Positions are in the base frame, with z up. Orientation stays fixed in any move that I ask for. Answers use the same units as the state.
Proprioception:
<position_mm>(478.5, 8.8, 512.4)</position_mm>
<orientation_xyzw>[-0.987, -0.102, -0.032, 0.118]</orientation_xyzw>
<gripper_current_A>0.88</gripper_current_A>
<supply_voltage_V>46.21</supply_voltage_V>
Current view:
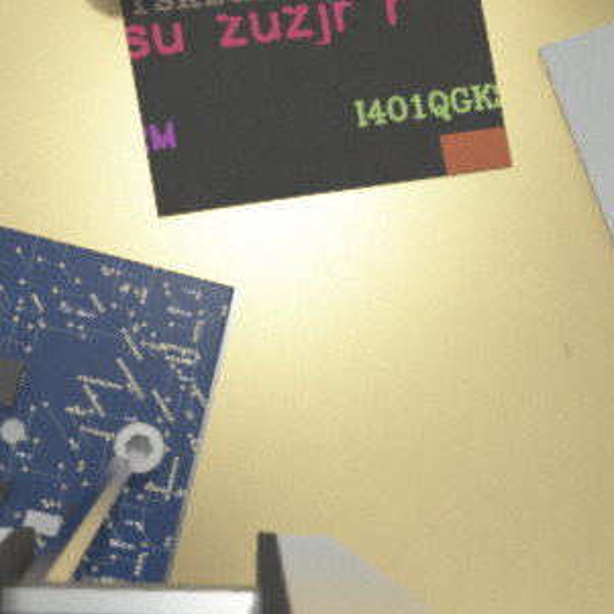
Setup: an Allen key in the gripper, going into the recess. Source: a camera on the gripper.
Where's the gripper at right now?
(478.5, 8.8, 512.4)
